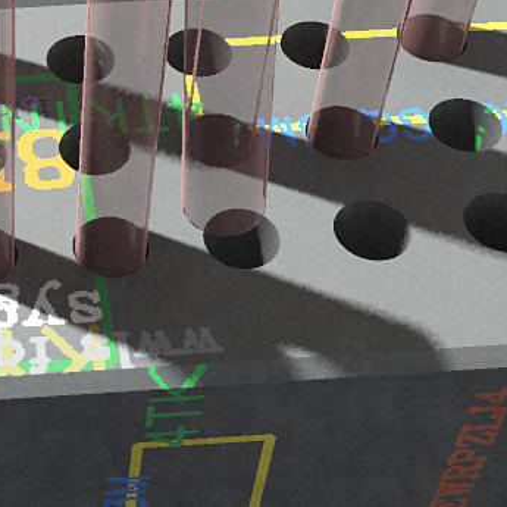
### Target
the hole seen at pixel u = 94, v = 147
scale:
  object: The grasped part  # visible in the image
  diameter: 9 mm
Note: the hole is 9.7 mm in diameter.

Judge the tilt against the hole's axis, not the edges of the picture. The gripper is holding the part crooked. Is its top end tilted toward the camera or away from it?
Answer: away
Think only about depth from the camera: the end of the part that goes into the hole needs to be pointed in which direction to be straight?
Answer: Away from the camera
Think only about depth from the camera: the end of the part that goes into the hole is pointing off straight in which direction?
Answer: Toward the camera
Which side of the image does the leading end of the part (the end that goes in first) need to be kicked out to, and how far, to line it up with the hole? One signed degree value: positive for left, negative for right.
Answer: 4°
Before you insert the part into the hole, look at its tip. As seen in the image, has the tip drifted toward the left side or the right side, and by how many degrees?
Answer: The right side, 4 degrees
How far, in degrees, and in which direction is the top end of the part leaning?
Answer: 4° to the left
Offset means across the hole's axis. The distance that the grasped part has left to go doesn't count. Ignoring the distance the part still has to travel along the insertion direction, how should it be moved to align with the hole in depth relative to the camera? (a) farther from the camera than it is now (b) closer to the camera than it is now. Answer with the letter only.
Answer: a
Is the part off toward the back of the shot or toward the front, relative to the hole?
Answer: Toward the front
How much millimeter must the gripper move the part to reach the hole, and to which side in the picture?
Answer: 15.8 mm to the left
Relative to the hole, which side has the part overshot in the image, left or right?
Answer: Right
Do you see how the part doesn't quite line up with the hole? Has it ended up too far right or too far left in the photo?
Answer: It's ended up too far right.
